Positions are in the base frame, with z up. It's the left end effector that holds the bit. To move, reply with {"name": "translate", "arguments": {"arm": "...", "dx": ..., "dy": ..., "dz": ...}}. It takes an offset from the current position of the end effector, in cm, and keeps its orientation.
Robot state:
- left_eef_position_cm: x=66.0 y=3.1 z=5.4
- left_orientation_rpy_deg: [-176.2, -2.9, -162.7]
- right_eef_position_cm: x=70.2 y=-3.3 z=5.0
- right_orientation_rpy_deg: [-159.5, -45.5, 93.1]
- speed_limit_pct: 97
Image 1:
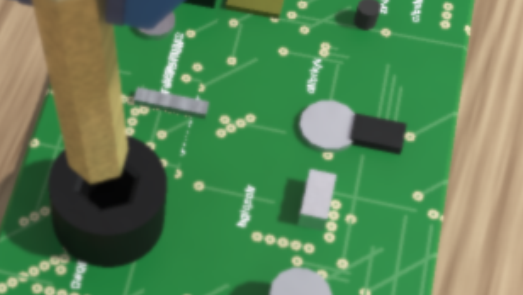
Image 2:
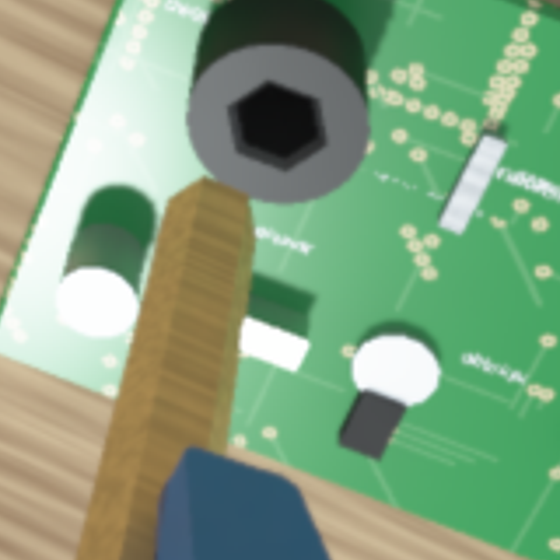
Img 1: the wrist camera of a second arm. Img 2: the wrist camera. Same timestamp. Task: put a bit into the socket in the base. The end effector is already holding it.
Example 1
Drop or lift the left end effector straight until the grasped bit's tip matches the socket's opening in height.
{"name": "translate", "arguments": {"arm": "left", "dx": 0.0, "dy": 0.0, "dz": -1.3}}
